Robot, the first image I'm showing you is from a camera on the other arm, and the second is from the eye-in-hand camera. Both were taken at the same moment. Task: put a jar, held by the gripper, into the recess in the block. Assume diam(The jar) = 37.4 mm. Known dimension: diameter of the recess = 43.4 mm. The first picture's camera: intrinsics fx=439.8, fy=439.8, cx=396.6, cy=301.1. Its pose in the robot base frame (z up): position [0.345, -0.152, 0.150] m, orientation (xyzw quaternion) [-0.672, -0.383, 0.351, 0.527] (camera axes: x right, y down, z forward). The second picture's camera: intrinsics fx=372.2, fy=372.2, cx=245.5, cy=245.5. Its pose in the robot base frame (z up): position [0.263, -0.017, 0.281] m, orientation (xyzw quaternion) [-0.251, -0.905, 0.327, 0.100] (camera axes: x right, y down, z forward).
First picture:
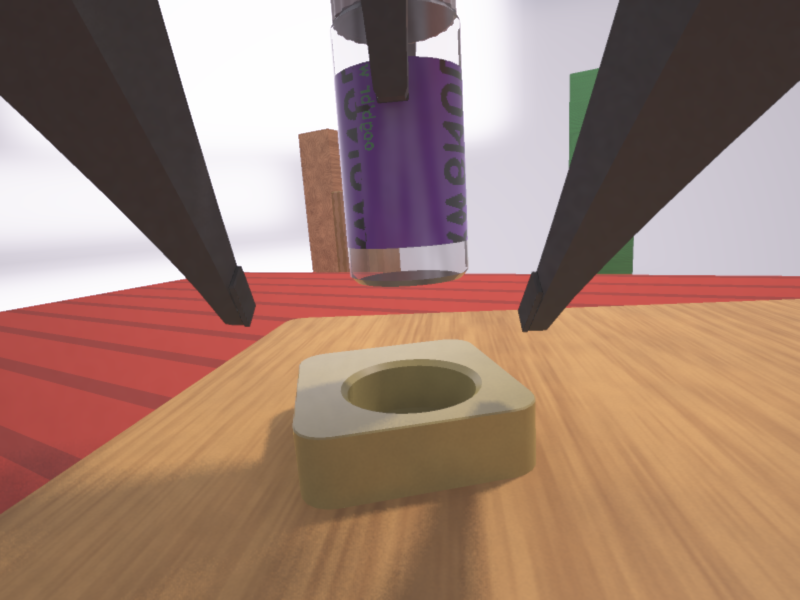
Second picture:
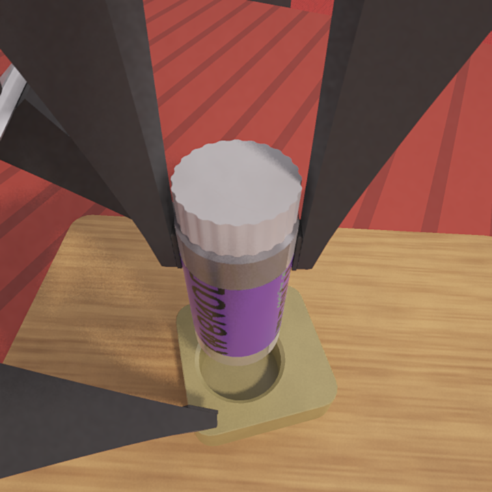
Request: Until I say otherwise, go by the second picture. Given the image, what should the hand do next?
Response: It's lined up and straight, so slide it straight in.
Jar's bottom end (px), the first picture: (409, 277)
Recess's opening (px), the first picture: (410, 382)
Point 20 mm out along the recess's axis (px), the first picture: (407, 325)
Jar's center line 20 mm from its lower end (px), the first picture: (405, 213)
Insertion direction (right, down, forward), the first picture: [0.07, 0.98, 0.20]
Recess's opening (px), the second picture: (240, 356)
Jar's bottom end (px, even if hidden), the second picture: (237, 327)
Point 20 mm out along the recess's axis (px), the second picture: (240, 339)
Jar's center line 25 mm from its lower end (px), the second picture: (237, 297)
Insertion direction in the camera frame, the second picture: [-0.02, 0.64, 0.77]
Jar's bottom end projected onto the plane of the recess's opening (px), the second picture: (237, 359)
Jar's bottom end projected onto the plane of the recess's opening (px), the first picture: (416, 383)
